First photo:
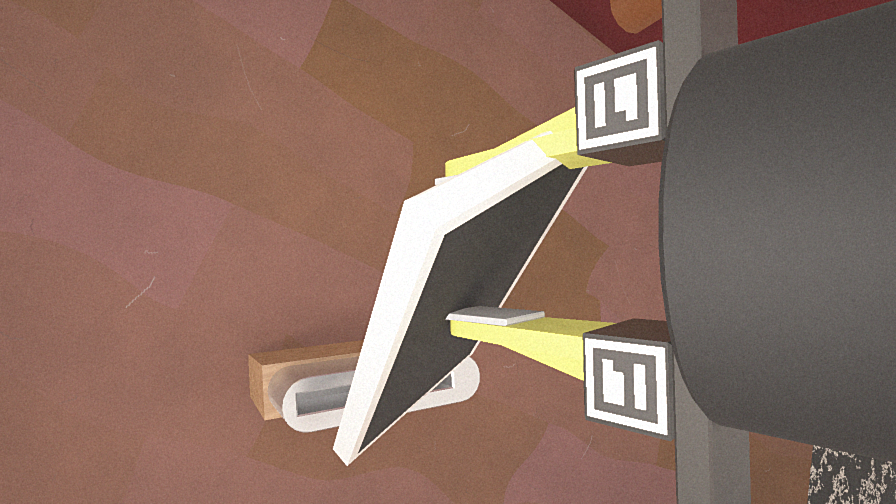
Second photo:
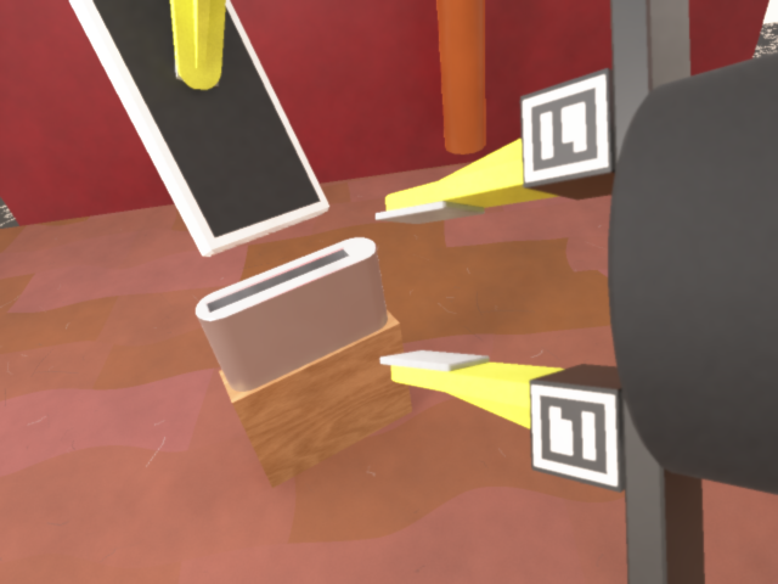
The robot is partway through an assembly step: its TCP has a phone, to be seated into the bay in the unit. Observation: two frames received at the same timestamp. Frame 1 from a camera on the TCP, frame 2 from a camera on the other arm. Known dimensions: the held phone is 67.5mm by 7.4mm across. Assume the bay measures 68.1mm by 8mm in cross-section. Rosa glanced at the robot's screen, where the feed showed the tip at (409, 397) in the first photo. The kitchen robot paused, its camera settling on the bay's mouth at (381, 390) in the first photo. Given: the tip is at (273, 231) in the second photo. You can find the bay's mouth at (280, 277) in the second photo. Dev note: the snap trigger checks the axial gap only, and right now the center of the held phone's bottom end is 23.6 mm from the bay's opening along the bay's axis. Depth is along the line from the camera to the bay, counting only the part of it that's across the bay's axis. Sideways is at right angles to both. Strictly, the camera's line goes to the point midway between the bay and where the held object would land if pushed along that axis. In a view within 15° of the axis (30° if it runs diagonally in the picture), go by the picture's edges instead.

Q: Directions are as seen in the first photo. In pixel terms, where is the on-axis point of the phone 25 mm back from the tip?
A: (425, 365)
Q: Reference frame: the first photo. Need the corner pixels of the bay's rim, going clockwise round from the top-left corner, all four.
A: (297, 394), (451, 368), (453, 386), (298, 415)
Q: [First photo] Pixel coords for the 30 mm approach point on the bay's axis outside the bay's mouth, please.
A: (408, 401)
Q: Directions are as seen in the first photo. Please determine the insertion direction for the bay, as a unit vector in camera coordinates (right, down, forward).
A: [-0.46, 0.11, 0.88]
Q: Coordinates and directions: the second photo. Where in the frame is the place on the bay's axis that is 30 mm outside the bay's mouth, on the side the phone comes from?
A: (262, 221)
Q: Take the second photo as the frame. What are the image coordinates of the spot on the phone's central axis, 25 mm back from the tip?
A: (247, 178)
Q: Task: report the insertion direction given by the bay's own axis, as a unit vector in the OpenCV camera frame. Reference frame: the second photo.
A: [0.12, 0.79, 0.60]
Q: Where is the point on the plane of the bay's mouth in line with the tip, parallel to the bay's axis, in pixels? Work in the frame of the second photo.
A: (287, 275)
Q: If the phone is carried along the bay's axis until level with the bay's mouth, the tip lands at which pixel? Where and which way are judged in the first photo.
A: (388, 389)
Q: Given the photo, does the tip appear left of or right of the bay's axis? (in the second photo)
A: Right
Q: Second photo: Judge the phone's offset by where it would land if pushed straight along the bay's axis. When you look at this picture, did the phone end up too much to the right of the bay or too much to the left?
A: right
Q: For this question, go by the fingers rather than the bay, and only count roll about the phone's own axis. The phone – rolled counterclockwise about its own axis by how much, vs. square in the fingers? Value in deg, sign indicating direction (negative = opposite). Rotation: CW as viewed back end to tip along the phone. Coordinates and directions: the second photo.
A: 31
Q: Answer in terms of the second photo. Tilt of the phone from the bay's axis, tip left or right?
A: Right
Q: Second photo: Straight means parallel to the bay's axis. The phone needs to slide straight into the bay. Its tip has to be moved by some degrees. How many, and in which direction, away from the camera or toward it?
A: 33 degrees, away from the camera.
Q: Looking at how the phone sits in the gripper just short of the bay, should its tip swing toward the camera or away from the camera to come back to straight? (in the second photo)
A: Its tip should swing 33° away from the camera.
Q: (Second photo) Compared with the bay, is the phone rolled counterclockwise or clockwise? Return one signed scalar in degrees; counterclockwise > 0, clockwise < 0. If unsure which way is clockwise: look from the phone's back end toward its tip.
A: 29
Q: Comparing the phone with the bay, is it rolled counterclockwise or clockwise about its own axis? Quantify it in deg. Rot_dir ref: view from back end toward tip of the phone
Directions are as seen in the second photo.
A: 29° counterclockwise
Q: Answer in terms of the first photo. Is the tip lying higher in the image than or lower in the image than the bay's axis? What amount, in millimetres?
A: 1.6 mm higher
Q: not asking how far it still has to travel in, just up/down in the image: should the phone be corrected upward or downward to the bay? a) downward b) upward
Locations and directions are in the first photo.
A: a
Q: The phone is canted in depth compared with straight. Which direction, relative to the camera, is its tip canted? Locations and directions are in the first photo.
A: Away from the camera
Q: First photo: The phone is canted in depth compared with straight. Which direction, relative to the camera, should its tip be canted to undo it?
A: Toward the camera
